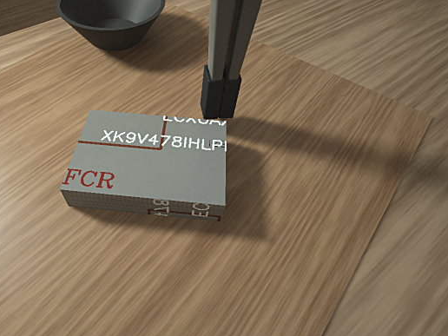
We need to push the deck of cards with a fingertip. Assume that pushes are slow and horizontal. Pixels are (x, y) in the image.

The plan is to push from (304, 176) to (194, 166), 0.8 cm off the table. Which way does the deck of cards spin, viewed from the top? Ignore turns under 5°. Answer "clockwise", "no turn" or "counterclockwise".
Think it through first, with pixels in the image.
In the image, it goes mostly left.
The center of mass is at (151, 161).
The push's line passes through the center of mass.
Pushing left, through the center of mass, slides it with almost no turn.
Answer: no turn
